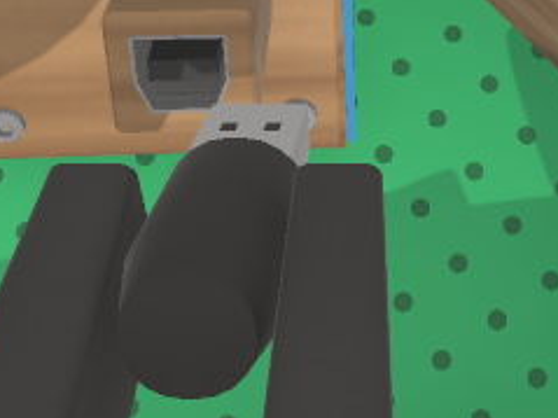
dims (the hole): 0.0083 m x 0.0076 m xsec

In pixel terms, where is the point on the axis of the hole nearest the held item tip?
[163, 143]
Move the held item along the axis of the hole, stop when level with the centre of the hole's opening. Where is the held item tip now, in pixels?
[271, 74]
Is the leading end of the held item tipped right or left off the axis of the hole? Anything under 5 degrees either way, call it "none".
Right
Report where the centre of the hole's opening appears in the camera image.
[181, 74]
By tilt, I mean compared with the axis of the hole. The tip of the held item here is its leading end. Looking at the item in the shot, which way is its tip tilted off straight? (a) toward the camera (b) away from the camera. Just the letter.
b
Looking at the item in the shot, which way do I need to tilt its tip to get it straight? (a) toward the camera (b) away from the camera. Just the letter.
a
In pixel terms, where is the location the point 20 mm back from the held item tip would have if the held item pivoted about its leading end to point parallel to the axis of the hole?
[244, 295]
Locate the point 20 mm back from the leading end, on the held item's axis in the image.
[220, 249]
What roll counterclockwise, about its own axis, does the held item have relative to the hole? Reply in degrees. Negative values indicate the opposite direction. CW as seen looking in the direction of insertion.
0
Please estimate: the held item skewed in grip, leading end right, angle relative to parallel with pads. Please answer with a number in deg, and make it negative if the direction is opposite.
0
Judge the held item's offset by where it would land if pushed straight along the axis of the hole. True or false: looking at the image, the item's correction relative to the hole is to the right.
False
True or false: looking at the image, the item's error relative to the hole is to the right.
True
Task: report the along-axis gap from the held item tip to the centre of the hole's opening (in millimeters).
12.0
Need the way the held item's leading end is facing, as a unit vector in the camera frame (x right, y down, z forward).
[-0.01, -0.26, 0.97]
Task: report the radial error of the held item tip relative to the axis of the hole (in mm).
8.4
